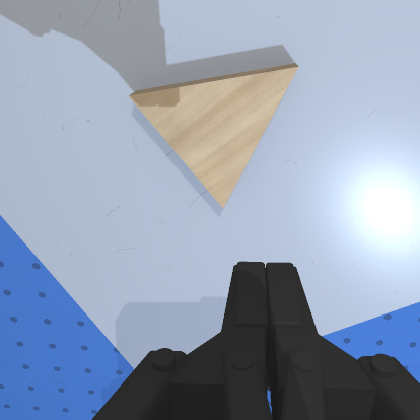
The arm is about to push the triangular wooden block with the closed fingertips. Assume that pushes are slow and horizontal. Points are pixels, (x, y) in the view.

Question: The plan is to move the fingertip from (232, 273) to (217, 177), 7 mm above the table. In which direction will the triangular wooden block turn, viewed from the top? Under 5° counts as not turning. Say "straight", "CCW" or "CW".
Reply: straight
